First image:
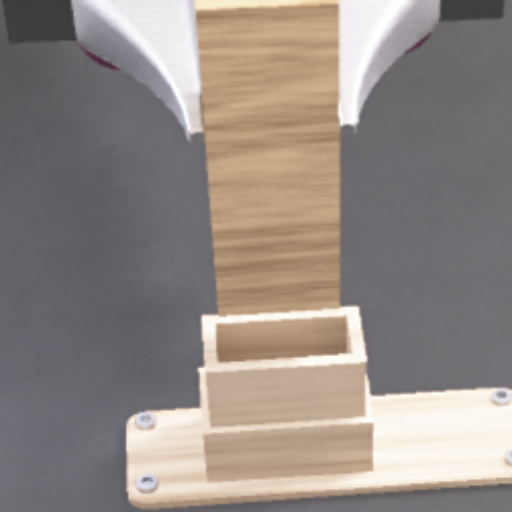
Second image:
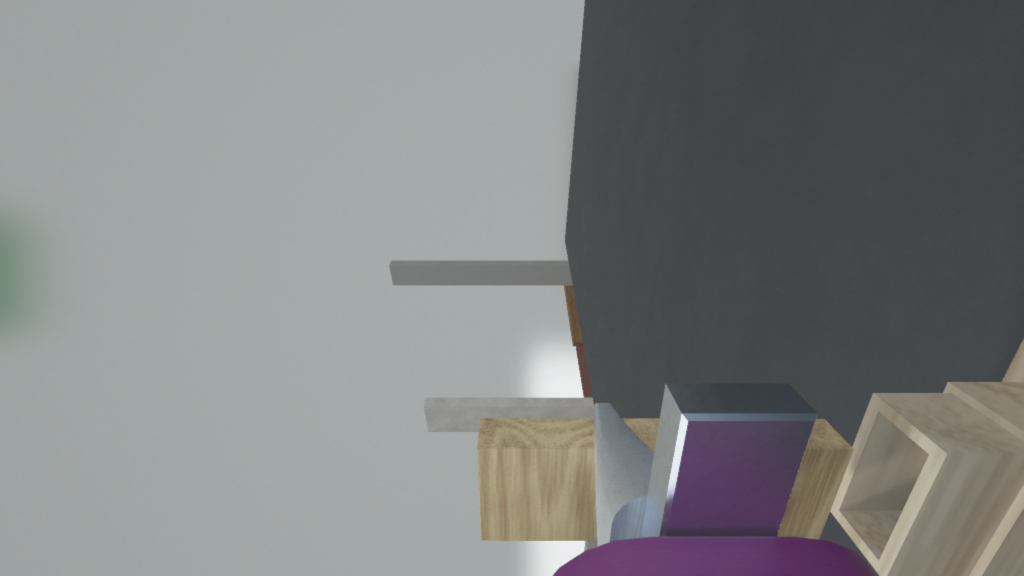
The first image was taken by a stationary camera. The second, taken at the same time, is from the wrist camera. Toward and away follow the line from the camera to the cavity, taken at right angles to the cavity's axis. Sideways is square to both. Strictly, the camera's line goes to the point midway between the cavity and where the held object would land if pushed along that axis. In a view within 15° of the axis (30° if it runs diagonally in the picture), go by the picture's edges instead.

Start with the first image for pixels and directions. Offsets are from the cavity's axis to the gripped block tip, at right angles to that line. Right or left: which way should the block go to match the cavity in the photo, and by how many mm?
Right, 1 mm

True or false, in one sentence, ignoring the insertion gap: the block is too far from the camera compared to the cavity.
False, it is not too far from the camera.

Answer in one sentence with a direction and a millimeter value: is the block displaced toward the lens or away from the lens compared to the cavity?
It is displaced 1 mm toward the lens.
